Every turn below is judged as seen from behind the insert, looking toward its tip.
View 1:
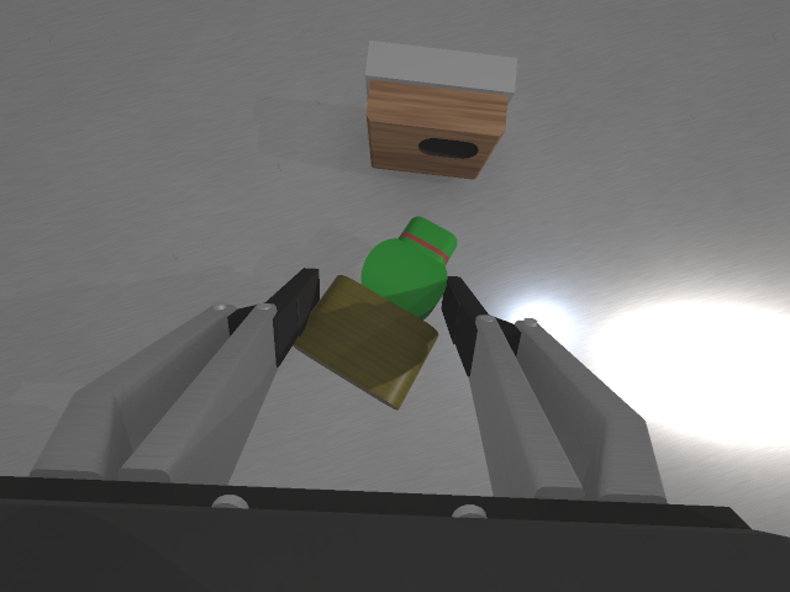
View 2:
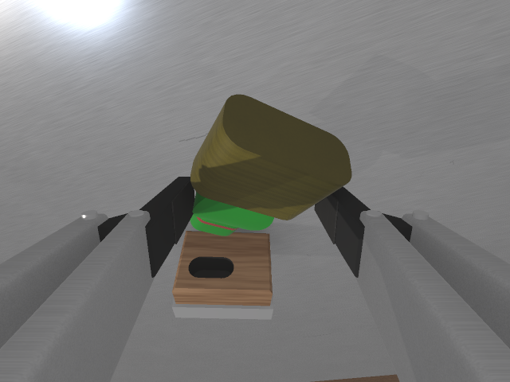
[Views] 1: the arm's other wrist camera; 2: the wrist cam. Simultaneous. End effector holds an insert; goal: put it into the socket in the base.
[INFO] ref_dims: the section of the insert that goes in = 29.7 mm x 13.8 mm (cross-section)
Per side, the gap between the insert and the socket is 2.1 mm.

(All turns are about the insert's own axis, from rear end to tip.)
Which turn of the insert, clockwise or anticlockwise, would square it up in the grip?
anticlockwise
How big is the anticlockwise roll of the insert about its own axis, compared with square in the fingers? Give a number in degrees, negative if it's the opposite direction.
-3.5
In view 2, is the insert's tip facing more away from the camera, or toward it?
away
